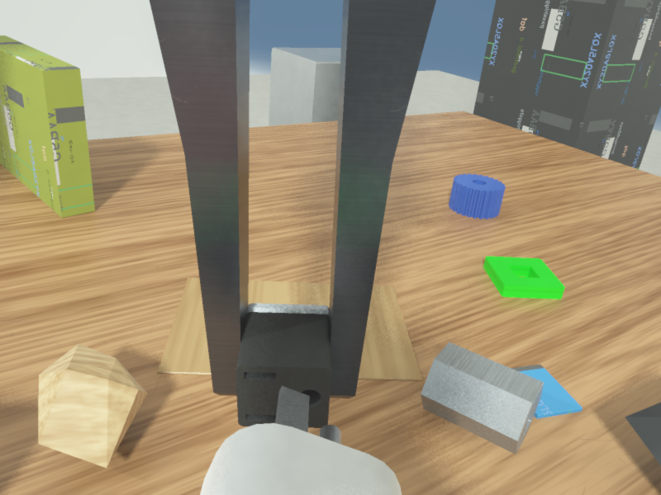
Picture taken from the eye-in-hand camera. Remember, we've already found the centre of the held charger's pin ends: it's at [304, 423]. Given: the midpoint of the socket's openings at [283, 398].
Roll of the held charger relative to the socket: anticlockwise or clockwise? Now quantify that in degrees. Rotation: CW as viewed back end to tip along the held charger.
Clockwise, 21.2°
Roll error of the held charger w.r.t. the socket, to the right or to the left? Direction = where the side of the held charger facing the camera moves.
Right
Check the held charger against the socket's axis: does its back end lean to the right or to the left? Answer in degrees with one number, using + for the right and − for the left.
-1.1
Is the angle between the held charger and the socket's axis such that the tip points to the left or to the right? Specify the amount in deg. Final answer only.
Right, 1.1°
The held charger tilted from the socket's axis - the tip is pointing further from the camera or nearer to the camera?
Further
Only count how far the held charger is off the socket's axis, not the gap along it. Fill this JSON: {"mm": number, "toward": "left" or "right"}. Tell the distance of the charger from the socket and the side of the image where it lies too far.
{"mm": 5, "toward": "right"}
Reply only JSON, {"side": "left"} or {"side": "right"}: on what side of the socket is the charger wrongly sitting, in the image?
{"side": "right"}
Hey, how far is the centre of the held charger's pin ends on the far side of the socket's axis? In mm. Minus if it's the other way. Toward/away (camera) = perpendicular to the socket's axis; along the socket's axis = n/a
1
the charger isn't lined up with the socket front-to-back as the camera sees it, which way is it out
back, away from the camera
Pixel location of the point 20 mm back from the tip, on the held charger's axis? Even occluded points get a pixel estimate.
[301, 492]
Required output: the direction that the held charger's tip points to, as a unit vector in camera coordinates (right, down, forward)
[-0.01, -0.35, 0.94]
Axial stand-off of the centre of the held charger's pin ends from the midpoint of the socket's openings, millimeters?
6 mm
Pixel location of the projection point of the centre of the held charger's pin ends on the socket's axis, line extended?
[281, 417]
